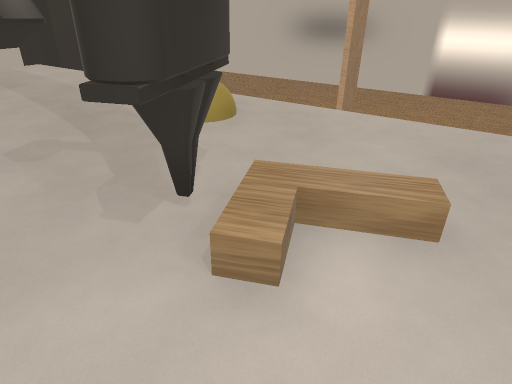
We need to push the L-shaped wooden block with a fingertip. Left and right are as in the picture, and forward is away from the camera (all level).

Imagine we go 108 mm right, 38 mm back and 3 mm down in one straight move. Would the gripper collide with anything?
Yes
